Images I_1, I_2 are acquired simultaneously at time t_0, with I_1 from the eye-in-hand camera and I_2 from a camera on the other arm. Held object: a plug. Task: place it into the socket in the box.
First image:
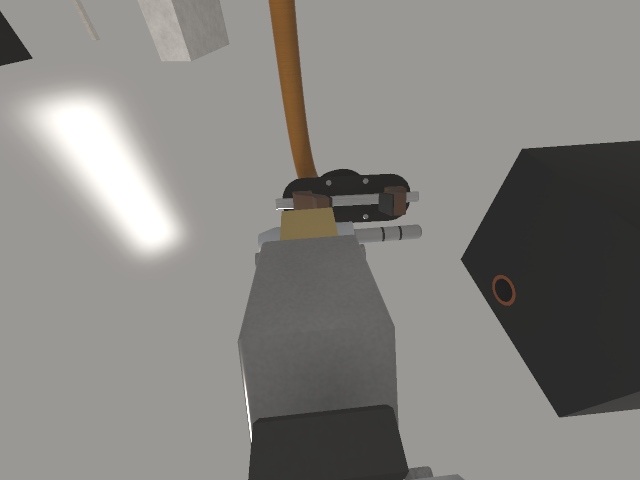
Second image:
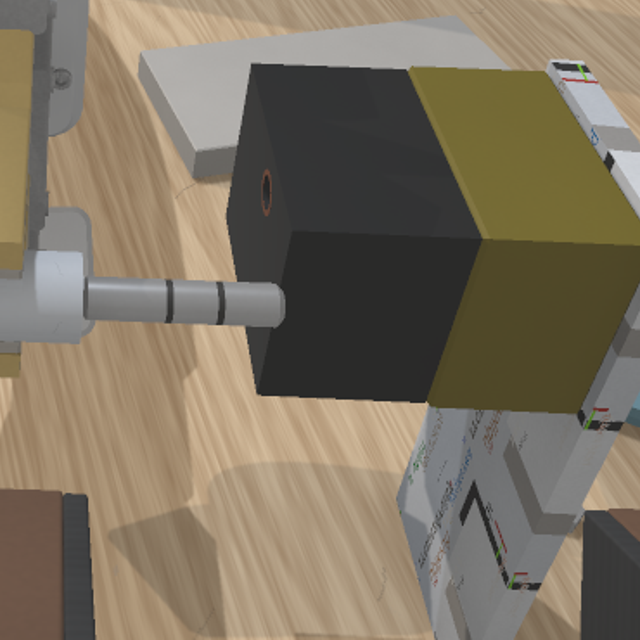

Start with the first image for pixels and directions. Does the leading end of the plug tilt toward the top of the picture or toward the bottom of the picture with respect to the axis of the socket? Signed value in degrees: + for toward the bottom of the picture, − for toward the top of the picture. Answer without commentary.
0.4
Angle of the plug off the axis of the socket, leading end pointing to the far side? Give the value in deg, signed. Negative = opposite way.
-1.3
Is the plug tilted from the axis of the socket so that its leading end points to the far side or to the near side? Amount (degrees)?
near side, 1.3°
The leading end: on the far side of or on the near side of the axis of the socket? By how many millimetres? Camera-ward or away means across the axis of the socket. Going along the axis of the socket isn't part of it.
far side, 36.8 mm
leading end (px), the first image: [419, 231]
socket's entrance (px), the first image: [503, 290]
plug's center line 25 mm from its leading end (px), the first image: [363, 235]
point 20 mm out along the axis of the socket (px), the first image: [435, 296]
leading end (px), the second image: [281, 305]
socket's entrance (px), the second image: [266, 192]
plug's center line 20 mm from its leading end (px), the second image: [147, 300]
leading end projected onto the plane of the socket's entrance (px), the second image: [322, 307]
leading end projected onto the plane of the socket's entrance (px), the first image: [433, 230]
